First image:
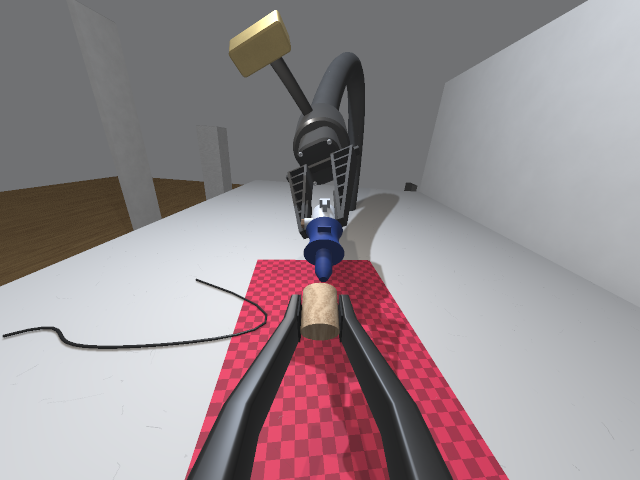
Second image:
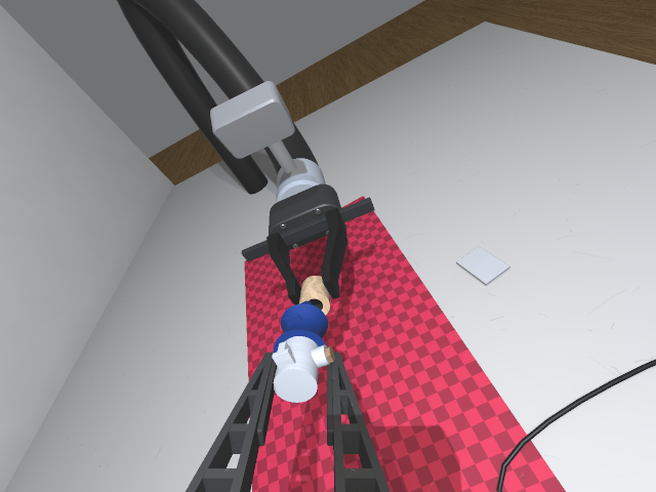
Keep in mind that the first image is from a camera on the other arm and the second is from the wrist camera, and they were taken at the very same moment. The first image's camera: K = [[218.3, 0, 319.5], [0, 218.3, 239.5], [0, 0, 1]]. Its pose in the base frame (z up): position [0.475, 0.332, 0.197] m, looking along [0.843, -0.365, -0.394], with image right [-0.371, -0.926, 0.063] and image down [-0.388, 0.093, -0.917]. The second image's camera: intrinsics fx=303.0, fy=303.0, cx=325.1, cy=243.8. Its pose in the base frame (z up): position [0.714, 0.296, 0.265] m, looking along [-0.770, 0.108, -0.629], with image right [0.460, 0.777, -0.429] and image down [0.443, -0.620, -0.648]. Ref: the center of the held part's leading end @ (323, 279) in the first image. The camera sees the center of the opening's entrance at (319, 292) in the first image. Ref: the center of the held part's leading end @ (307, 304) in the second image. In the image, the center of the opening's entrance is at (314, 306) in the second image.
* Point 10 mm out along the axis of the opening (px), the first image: (319, 279)
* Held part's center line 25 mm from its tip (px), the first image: (324, 249)
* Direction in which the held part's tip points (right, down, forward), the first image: [-0.03, 0.69, -0.72]
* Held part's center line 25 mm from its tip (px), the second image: (303, 328)
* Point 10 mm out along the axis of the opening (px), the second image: (313, 314)
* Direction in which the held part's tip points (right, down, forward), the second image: [0.03, -0.37, 0.93]
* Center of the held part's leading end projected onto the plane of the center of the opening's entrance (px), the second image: (307, 299)
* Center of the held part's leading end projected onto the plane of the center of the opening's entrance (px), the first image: (323, 286)

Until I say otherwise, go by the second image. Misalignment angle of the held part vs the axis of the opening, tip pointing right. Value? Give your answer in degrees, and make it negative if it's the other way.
+1

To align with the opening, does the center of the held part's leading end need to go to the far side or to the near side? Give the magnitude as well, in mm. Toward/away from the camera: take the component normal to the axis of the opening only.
4.4 mm to the far side

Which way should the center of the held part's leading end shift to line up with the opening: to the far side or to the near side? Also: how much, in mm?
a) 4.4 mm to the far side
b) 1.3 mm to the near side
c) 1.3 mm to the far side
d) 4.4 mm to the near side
a

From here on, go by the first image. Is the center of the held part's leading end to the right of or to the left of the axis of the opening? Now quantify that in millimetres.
2.2 mm right

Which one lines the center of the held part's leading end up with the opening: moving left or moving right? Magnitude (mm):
2.2 mm left

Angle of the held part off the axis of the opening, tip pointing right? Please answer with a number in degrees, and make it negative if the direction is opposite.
-2
